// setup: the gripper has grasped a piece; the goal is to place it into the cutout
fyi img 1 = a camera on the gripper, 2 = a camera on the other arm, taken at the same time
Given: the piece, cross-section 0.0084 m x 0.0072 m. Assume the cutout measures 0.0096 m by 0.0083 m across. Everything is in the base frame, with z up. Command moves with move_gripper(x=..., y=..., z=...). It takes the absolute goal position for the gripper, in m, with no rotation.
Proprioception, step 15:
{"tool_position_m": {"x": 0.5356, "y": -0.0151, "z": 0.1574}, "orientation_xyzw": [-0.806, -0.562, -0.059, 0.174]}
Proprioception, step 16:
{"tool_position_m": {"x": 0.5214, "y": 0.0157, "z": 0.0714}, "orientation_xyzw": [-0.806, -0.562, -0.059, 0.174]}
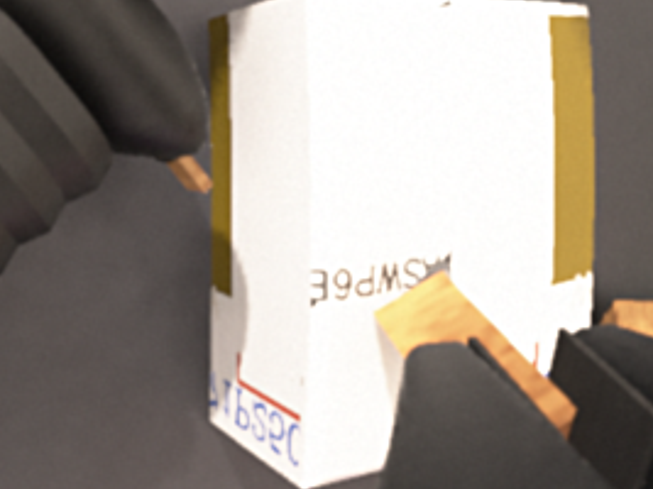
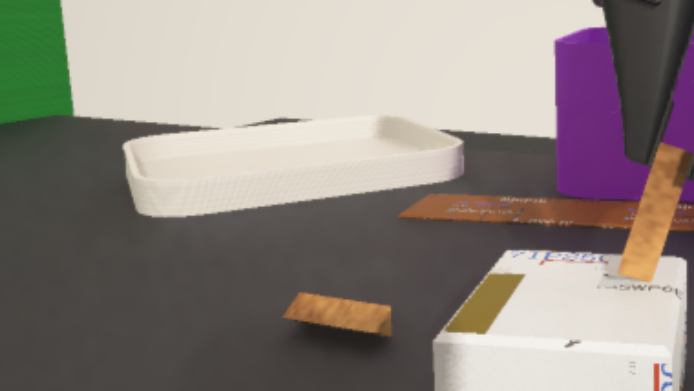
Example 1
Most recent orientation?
[-0.806, -0.562, -0.059, 0.174]
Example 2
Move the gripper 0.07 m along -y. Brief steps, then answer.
Now at {"x": 0.5214, "y": 0.0157, "z": 0.0714}
Move by {"x": 0.0000, "y": -0.0700, "z": 0.0000}
x: 0.5214 + 0.0000 = 0.5214
y: 0.0157 - 0.0700 = -0.0543
z: 0.0714 + 0.0000 = 0.0714
Answer: move_gripper(x=0.5214, y=-0.0543, z=0.0714)
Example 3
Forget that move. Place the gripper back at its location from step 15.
move_gripper(x=0.5356, y=-0.0151, z=0.1574)
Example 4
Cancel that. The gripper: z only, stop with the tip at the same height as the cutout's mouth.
move_gripper(x=0.5214, y=0.0157, z=0.0701)
